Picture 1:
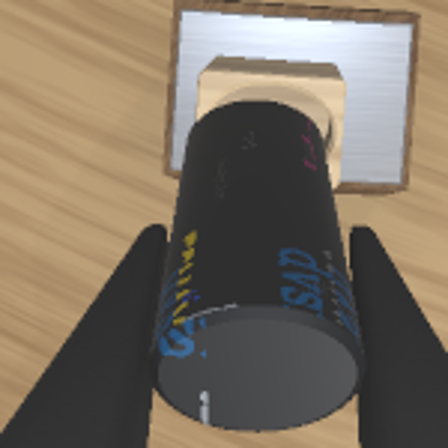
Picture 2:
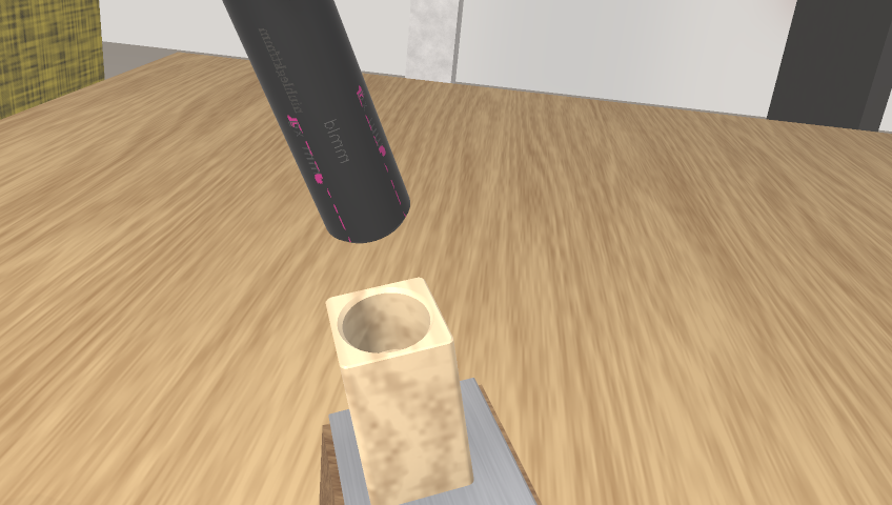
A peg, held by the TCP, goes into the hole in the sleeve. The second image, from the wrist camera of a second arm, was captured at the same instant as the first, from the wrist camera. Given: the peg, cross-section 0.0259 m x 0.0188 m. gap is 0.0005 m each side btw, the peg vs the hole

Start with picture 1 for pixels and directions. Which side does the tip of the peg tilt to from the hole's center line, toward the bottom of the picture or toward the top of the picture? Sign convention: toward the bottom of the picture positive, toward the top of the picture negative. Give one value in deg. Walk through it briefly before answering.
Tip at (254, 143)
50 mm back along its center line: (256, 261)
If it were straight, that would be at (242, 198)
The difference has a component of 64.9 px toward the bottom of the picture
At about 6.59 px/mm, that's 64.9 / 6.59 = 9.8 mm
Its rear end leans asin(9.8 / 50) = 11° that way, so its tip points toward the top of the picture
So: -11
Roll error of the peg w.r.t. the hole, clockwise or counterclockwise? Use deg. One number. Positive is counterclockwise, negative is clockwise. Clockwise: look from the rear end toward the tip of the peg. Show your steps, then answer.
Across its tip, its midline runs from (193, 143) to (315, 143)
Matched to the hole, that would run from (193, 139) to (315, 147)
So it's rolled about 4° counterclockwise
So: 4
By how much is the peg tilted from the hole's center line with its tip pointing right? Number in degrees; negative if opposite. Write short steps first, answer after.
Tip at (254, 143)
50 mm back along its center line: (256, 261)
If it were straight, that would be at (242, 198)
The difference has a component of 13.0 px right
At about 6.96 px/mm, that's 13.0 / 6.96 = 1.9 mm
Its rear end leans asin(1.9 / 50) = 2° that way, so its tip points left
So: -2
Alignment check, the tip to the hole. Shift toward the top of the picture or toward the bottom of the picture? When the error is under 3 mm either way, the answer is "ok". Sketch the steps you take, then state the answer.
Tip at (254, 143), hole at (268, 130)
Gap along the axis ≈ 24.1 mm
Pushed straight in, it lands at (258, 126)
Its miss has a component of 4.3 px toward the top of the picture
Scale that way ≈ 4.59 px/mm
Offset = 4.3 / 4.59 = 0.9 mm
So: ok
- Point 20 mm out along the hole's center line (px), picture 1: (266, 145)
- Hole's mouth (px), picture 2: (385, 317)
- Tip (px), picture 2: (369, 215)
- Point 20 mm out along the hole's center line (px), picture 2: (370, 238)
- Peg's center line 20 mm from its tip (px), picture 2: (334, 133)
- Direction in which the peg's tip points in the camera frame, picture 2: [0.30, 0.81, 0.50]
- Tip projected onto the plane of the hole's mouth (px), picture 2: (387, 312)
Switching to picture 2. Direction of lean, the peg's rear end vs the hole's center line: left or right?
Left
